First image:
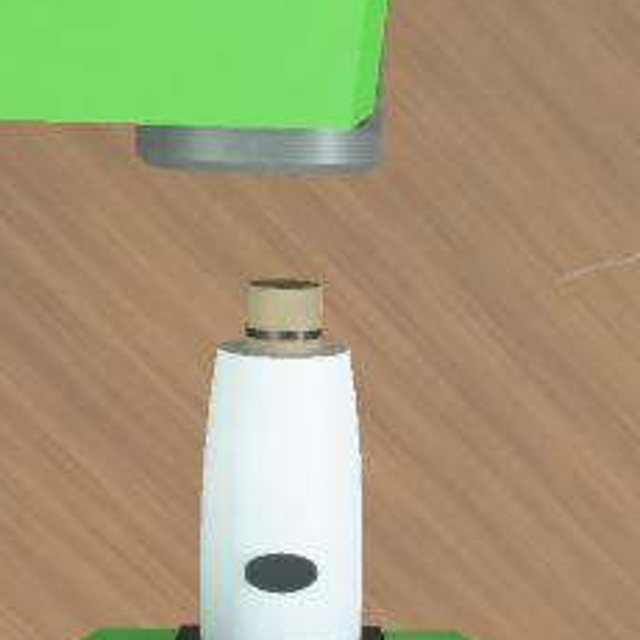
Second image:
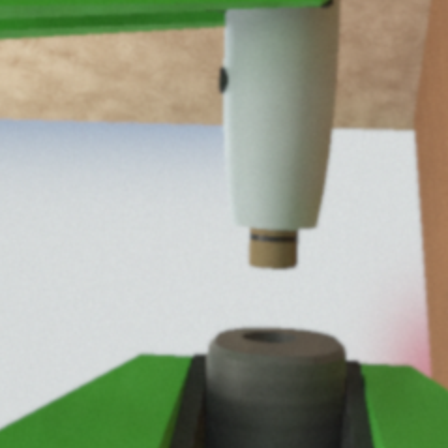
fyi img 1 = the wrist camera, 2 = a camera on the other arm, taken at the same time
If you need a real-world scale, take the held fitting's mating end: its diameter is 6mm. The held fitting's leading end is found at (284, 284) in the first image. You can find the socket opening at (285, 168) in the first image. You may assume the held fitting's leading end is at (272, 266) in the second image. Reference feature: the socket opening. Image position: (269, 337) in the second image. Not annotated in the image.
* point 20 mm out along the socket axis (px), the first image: (282, 424)
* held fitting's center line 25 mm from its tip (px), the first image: (281, 588)
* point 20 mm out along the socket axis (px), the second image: (276, 173)
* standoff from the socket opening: 8.8 mm
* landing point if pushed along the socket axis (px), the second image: (269, 337)
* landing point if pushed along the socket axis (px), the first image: (285, 168)
